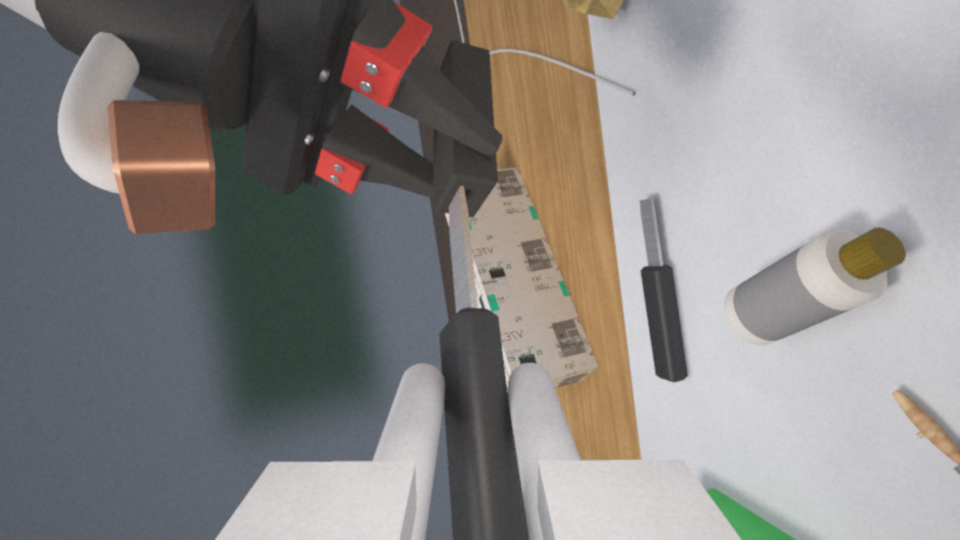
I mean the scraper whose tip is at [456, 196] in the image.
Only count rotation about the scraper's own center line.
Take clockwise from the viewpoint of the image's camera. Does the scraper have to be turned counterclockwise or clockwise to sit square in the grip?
counterclockwise
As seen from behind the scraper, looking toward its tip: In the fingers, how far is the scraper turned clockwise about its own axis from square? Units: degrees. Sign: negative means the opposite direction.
20
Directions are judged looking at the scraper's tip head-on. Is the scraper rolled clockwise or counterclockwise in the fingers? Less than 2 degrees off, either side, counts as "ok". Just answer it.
counterclockwise
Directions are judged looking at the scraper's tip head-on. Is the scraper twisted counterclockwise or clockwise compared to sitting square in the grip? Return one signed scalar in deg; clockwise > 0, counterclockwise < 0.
-20
